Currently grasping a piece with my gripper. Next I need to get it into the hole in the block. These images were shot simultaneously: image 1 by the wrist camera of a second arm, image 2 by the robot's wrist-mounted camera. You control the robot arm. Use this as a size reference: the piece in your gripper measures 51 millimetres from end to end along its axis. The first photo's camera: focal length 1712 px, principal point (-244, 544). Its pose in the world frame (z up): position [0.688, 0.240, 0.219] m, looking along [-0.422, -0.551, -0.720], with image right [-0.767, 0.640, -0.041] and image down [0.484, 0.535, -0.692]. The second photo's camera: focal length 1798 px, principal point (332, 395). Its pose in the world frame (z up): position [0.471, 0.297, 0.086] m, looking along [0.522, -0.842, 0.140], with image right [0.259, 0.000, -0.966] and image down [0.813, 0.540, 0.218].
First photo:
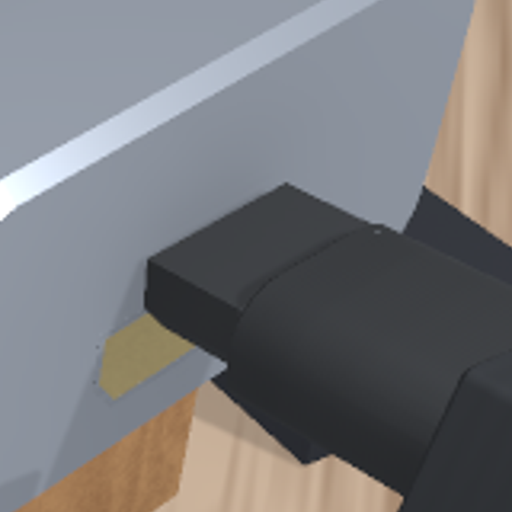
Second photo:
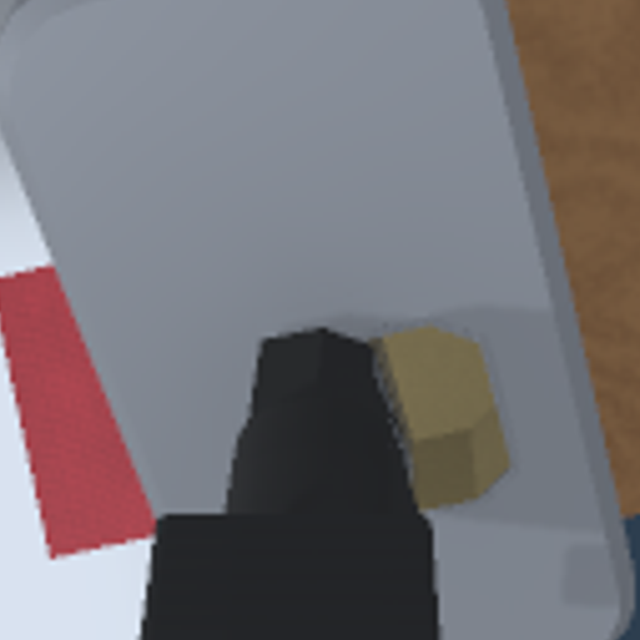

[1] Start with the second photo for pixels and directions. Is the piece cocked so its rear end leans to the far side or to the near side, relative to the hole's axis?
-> Far side
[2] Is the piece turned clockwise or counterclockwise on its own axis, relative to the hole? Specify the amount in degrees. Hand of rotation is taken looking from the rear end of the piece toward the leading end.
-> Counterclockwise, 1°
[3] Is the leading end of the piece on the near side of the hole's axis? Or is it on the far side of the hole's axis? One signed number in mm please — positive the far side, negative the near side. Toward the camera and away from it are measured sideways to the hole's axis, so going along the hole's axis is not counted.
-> -2
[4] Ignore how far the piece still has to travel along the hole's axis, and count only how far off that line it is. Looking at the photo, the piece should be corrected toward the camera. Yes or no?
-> No
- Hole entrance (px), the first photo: (164, 335)
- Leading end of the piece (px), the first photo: (212, 259)
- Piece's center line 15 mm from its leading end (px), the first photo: (326, 320)
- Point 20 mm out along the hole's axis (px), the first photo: (316, 427)
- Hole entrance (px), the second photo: (444, 417)
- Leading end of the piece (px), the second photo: (342, 413)
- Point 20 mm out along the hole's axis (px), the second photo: (456, 545)
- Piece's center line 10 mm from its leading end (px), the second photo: (336, 482)
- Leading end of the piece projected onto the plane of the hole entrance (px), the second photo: (342, 404)
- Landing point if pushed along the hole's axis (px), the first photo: (200, 252)
